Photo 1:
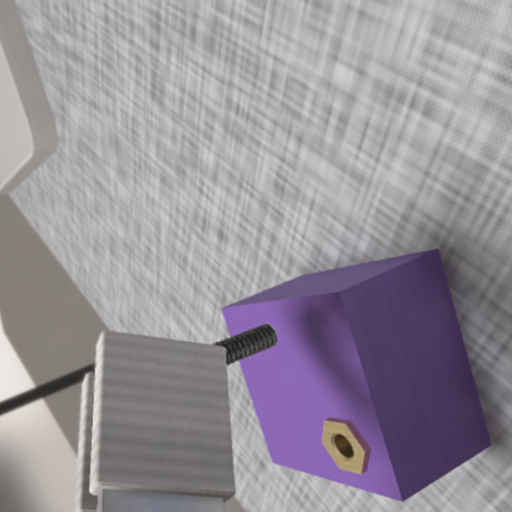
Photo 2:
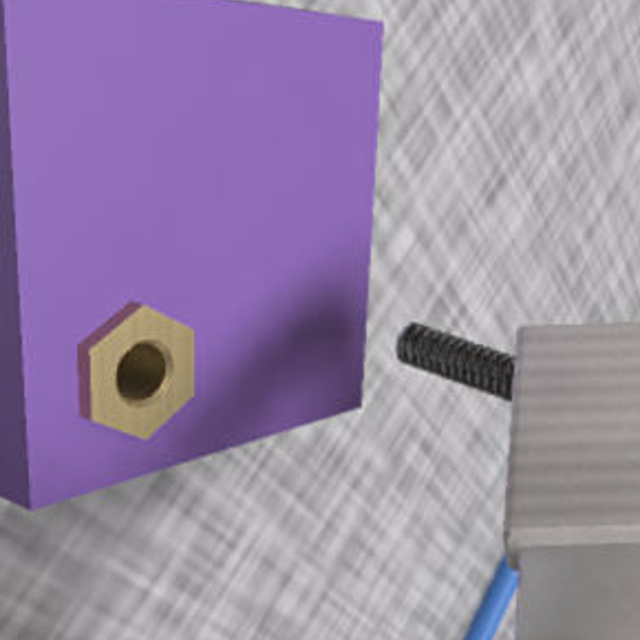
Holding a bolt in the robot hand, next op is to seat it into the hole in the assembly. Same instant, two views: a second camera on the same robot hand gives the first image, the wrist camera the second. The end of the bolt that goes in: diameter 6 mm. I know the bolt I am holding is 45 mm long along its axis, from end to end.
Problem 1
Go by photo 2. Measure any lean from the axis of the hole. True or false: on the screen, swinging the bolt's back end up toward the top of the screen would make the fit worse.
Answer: False

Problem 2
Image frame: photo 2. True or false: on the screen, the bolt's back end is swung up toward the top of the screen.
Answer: False

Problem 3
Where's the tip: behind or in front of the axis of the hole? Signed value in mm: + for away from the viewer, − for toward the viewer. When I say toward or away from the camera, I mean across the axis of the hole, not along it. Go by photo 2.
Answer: +30.8

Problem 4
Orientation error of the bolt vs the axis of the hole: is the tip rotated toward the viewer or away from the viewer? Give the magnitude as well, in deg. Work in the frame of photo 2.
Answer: toward, 4°
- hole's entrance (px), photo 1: (342, 447)
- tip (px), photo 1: (270, 334)
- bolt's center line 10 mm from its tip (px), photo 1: (236, 348)
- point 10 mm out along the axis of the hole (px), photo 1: (311, 464)
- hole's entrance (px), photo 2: (145, 373)
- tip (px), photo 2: (407, 342)
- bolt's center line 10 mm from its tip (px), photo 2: (470, 364)
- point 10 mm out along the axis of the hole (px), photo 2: (210, 396)
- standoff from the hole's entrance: 9.7 mm
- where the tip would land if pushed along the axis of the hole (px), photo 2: (351, 325)
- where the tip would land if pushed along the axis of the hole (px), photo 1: (301, 320)
